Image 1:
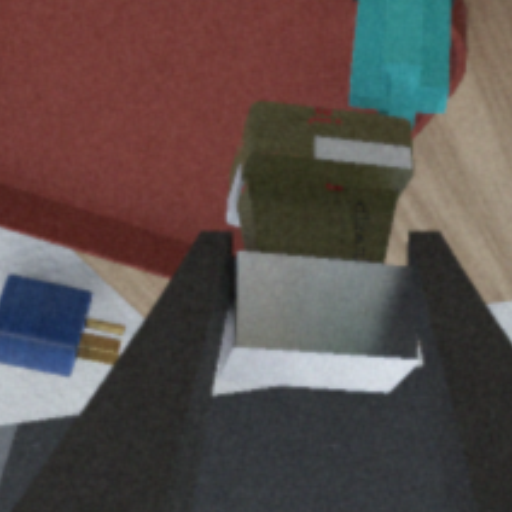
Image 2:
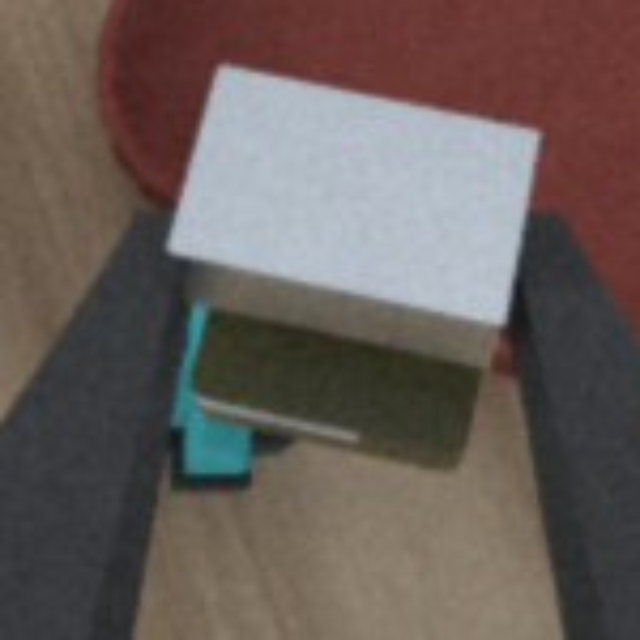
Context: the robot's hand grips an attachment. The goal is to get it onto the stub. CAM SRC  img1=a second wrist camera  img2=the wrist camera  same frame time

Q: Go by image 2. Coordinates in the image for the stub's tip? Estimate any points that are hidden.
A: (220, 382)
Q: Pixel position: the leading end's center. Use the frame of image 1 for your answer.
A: (316, 148)
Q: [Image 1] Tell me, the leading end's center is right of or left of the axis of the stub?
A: Left
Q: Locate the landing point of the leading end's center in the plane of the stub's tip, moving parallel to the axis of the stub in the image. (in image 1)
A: (319, 123)
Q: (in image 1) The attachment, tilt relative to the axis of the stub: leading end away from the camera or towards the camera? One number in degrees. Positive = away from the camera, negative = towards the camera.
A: -8.4
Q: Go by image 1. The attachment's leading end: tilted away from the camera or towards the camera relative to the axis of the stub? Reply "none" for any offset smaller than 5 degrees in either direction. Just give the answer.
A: Towards
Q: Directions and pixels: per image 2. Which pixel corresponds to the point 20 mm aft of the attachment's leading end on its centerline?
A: (355, 265)
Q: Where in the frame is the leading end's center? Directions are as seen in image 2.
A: (354, 314)
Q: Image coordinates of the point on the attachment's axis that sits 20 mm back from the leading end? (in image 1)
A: (316, 241)
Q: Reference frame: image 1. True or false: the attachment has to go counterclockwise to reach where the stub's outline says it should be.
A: True.
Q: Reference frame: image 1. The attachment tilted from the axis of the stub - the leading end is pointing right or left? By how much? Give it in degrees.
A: 5.7 degrees left
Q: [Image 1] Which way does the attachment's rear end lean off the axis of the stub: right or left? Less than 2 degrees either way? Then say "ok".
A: Right
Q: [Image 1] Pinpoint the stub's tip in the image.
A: (397, 105)
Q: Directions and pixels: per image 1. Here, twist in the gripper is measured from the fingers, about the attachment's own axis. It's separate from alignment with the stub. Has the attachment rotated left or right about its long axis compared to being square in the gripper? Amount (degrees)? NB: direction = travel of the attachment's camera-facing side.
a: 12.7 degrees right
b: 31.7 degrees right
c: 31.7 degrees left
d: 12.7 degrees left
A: a
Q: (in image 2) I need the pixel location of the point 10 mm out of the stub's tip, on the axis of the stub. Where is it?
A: (222, 375)
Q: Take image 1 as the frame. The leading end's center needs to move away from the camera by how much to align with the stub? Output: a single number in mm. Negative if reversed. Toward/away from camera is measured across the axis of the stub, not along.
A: -8
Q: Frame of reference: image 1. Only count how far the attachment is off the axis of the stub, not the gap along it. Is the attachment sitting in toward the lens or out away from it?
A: out
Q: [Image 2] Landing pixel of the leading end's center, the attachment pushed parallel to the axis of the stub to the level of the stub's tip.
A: (349, 320)
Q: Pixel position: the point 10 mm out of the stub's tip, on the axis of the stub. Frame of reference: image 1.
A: (395, 145)
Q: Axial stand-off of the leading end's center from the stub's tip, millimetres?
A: 7 mm
